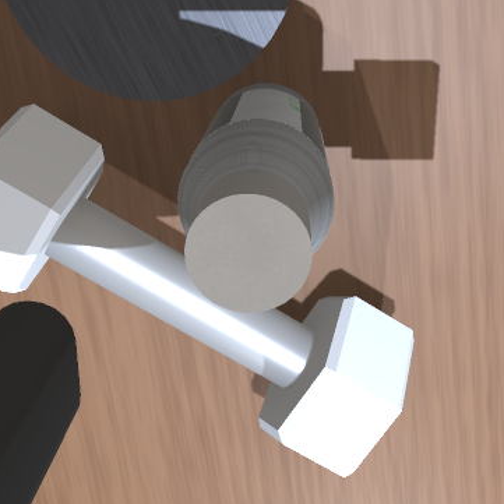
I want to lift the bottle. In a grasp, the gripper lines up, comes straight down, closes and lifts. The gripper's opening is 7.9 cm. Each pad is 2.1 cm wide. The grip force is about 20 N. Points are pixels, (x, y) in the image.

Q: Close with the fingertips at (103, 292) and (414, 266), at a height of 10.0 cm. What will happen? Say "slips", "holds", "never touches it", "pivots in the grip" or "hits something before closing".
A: holds
